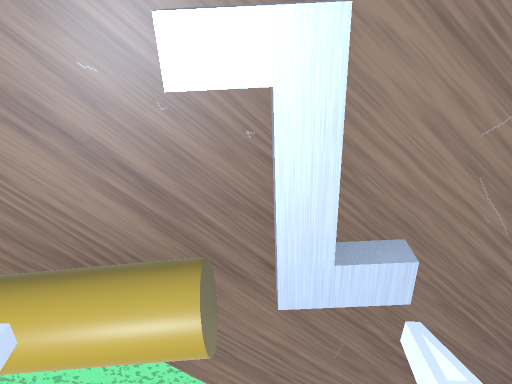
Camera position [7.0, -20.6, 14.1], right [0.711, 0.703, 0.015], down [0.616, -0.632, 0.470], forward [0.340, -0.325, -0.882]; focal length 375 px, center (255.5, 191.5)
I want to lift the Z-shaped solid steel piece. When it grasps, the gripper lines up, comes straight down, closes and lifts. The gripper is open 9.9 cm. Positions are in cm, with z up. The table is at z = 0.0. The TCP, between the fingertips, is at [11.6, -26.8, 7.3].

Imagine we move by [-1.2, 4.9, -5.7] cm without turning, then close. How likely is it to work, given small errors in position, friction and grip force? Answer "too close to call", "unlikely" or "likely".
too close to call

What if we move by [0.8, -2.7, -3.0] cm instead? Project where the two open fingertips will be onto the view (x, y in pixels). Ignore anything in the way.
[43, 316] and [322, 315]

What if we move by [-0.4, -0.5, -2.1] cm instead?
[30, 278] and [355, 278]
